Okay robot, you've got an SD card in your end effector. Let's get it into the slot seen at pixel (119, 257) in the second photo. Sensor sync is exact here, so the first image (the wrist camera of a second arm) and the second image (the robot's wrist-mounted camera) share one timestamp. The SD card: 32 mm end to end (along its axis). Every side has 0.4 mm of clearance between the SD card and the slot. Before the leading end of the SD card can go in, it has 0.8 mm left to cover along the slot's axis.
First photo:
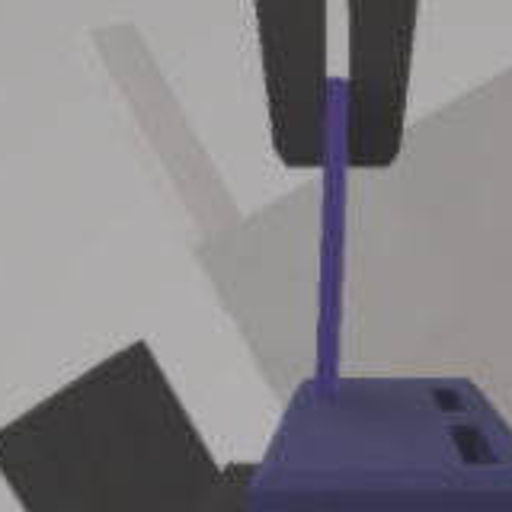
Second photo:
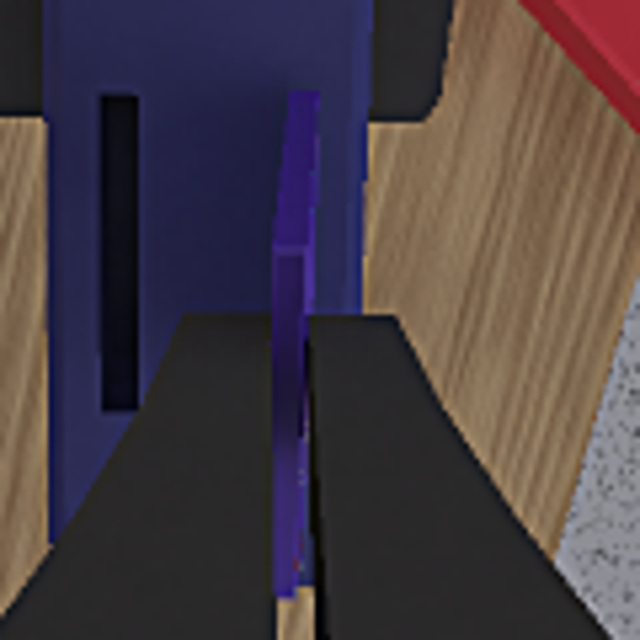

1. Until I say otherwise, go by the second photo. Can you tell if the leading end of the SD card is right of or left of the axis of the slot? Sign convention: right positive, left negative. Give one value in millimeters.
+13.3
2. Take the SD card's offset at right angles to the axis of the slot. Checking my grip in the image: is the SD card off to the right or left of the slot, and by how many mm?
Right, 13.3 mm
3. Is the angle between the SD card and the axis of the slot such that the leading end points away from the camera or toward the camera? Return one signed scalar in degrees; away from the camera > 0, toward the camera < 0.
-3
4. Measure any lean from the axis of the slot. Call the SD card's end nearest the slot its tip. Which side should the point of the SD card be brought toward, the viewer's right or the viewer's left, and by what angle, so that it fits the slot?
The viewer's left, 2°
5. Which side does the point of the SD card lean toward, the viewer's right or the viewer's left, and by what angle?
The viewer's right, 2°
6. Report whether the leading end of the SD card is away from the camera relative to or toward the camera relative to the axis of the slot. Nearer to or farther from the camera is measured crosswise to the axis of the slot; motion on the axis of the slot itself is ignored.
Toward
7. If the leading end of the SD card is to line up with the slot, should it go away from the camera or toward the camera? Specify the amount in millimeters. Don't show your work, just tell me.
Away, 2.0 mm
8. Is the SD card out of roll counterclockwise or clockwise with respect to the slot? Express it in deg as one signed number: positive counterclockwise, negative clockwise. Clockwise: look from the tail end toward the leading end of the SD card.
0
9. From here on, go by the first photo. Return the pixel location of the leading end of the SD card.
(327, 392)
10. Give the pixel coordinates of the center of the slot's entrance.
(447, 398)
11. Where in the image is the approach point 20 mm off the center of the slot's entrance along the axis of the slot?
(449, 215)
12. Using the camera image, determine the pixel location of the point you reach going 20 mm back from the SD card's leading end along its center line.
(335, 208)
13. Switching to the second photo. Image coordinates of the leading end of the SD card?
(300, 246)
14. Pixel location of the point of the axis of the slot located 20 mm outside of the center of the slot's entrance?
(103, 351)
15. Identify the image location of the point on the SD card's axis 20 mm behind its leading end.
(291, 354)
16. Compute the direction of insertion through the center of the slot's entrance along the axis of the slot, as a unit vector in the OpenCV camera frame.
[0.01, -0.35, 0.93]
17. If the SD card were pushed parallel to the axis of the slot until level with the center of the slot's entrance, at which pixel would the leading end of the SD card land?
(300, 243)
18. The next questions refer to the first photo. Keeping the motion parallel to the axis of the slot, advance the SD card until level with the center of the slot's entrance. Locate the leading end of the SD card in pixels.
(327, 399)
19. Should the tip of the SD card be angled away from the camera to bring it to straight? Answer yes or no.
yes
